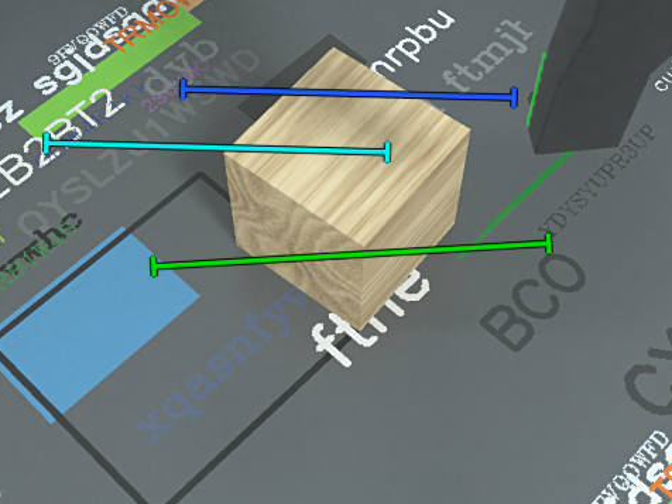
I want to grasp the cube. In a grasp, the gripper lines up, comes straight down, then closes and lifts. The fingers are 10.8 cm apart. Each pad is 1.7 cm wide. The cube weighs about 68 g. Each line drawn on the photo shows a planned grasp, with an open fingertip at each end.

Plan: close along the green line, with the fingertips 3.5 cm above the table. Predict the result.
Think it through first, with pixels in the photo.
Open fingertips: [153, 266] and [548, 243]
Way in: clear.
The fingers overlap it by 1.4 cm from their tips.
They meet a corner or a slope.
That's too steep for friction to hold.
Answer: It slips out as the fingers close.
